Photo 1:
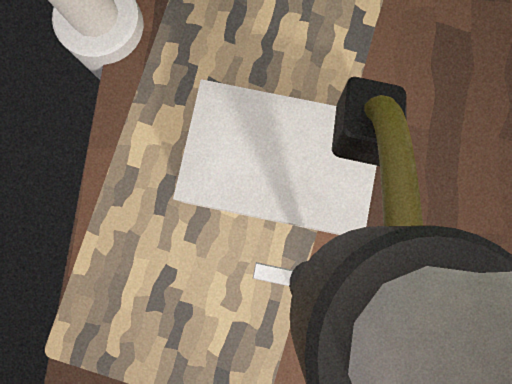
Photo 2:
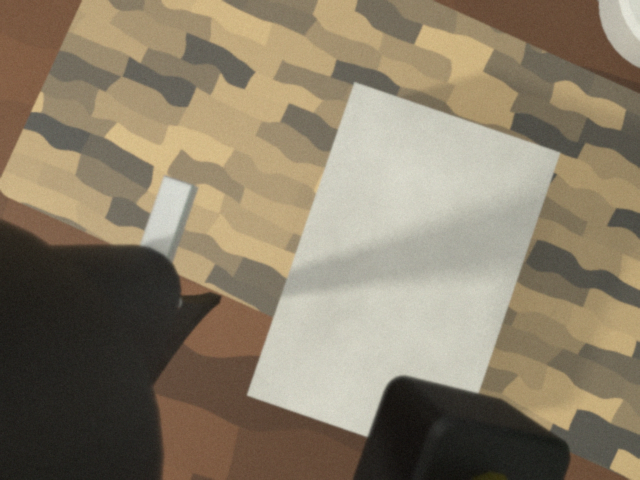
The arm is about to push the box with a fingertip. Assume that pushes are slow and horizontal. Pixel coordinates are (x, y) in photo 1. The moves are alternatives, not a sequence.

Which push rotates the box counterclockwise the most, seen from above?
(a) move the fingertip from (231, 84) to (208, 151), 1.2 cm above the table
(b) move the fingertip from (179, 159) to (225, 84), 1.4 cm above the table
(a)

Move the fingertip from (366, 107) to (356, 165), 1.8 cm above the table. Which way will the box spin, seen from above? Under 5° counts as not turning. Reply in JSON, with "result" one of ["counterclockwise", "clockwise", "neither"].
{"result": "clockwise"}

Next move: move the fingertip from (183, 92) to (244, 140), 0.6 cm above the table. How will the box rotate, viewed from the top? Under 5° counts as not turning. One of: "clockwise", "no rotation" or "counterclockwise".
no rotation
